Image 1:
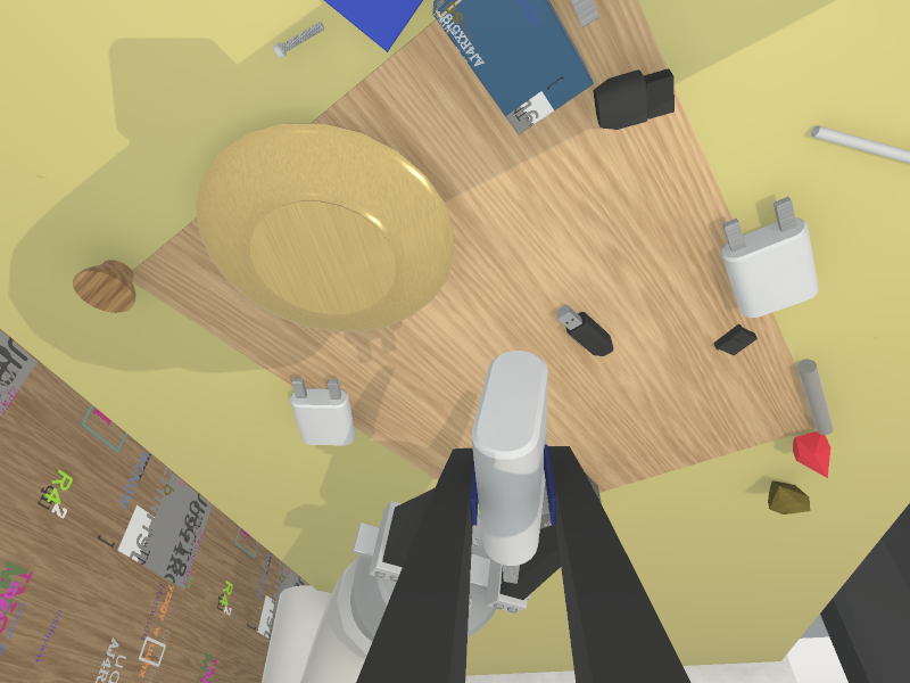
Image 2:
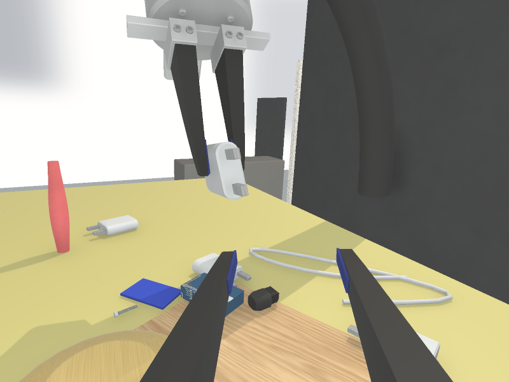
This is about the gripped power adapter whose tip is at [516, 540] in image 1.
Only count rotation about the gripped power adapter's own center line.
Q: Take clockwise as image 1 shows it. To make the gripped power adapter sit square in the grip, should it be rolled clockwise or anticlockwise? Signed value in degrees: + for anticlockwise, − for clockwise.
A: 10

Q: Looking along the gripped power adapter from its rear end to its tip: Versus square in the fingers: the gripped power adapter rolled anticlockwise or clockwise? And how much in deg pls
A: Clockwise, 10°

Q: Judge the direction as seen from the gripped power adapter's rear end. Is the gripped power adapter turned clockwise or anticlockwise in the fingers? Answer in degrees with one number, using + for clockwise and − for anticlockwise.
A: 10

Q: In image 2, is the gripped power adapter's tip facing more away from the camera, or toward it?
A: Toward
